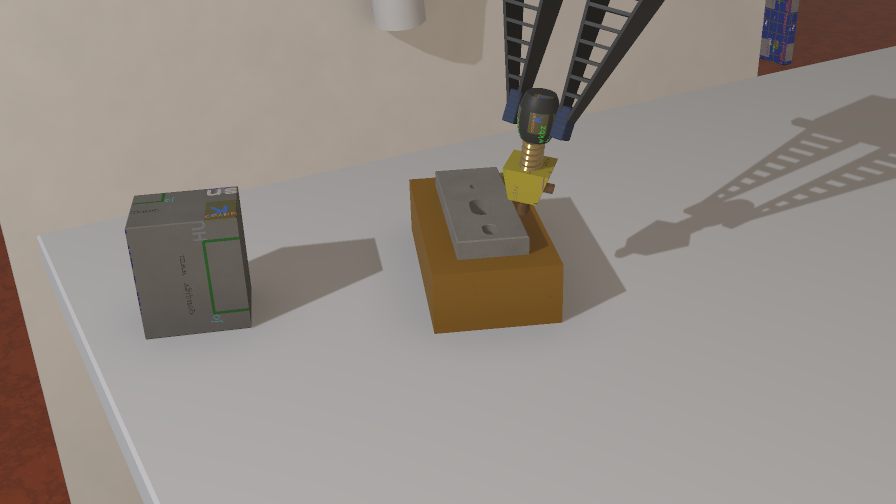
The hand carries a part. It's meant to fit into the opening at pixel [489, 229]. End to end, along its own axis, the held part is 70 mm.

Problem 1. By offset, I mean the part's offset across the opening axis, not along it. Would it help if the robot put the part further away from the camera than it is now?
No
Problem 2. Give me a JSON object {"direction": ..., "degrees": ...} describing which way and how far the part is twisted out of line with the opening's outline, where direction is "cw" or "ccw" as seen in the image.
{"direction": "cw", "degrees": 22.8}
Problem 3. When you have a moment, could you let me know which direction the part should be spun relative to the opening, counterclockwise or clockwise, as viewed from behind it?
Counterclockwise
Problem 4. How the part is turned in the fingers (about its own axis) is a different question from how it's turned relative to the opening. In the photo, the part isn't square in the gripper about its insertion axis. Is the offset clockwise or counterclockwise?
Counterclockwise
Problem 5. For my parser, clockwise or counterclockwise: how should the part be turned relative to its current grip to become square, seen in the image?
clockwise
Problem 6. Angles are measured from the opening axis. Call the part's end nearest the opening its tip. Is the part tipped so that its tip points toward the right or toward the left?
Its tip points toward the left.
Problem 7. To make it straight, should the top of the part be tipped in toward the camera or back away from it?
It should be tipped 2.5 degrees back away from the camera.
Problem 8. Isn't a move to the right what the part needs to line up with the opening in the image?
No
